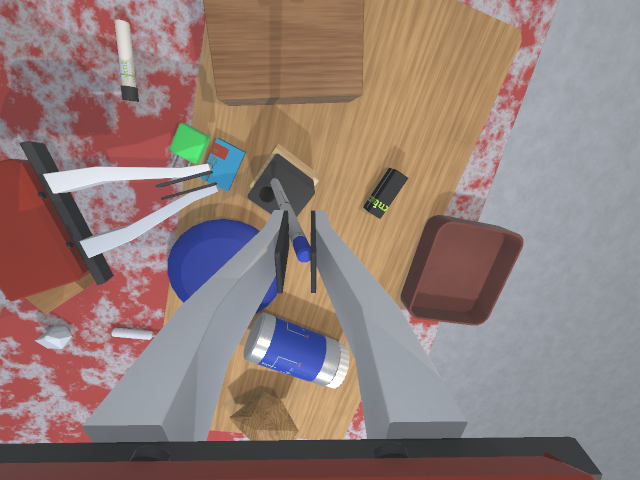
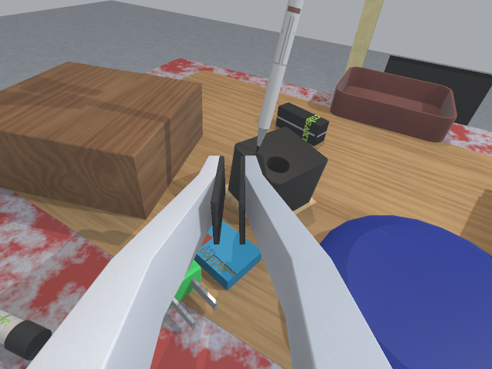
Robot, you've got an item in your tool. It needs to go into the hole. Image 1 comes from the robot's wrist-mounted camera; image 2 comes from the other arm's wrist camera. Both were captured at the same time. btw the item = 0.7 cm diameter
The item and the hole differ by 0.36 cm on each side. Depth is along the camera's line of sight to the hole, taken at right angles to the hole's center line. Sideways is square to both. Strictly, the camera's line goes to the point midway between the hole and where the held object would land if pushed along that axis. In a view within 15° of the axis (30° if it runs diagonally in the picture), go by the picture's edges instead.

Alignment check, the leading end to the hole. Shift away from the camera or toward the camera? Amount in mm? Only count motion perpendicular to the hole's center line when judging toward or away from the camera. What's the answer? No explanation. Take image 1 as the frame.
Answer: 15.5 mm away

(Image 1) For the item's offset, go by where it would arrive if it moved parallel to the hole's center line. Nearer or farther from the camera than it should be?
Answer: nearer

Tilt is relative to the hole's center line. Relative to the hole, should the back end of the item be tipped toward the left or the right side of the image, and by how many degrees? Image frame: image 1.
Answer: Toward the left side, 11 degrees
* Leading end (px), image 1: (272, 177)
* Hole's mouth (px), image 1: (267, 194)
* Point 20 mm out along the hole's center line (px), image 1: (264, 201)
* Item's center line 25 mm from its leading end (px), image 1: (276, 185)
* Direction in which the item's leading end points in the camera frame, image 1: [-0.23, -0.43, 0.87]
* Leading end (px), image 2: (257, 151)
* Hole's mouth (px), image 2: (278, 164)
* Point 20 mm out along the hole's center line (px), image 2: (286, 136)
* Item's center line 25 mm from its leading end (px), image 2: (267, 112)
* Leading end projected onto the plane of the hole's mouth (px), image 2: (256, 151)
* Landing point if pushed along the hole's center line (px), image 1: (273, 177)
